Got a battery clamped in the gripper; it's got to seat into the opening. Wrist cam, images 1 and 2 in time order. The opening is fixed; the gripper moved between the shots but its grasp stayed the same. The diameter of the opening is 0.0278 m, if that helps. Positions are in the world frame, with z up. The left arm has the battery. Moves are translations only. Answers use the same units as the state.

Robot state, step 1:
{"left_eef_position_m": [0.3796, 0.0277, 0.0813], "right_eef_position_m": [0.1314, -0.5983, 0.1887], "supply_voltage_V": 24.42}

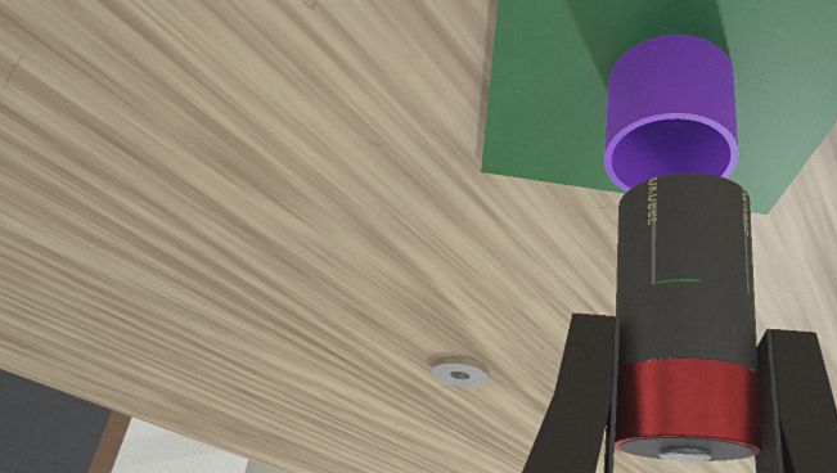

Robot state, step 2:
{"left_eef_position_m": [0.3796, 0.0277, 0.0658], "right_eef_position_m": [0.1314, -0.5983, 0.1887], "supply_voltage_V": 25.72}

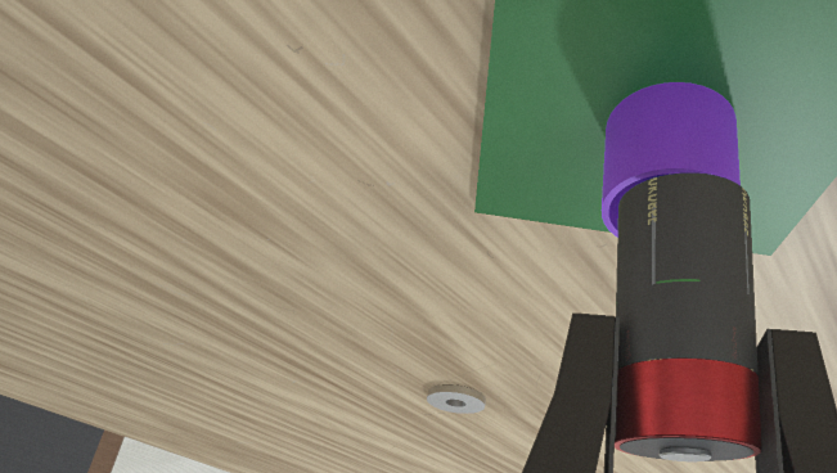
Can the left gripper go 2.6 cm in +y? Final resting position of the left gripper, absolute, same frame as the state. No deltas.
[0.3796, 0.0537, 0.0658]

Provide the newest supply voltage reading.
25.72 V
